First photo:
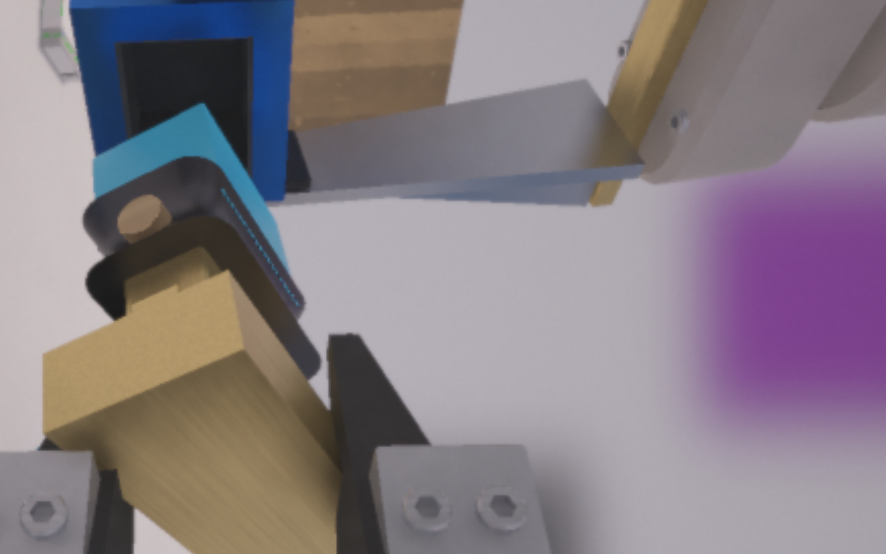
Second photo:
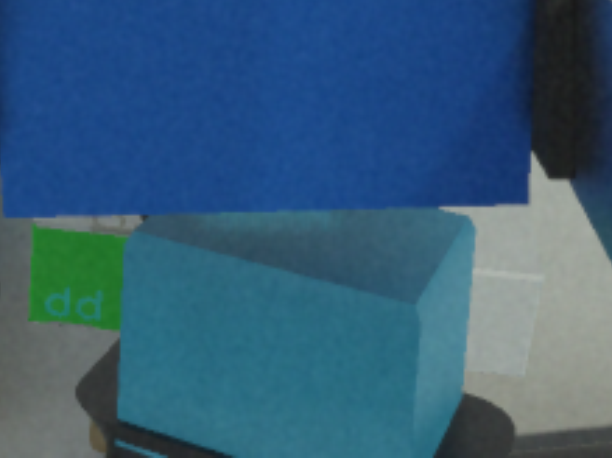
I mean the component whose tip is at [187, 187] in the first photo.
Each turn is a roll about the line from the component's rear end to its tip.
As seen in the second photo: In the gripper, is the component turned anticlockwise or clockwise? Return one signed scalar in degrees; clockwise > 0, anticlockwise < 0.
25

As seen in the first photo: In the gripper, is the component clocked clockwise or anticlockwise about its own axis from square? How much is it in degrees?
anticlockwise, 25°

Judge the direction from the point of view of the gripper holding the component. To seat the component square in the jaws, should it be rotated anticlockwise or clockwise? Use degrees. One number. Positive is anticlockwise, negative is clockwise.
-25
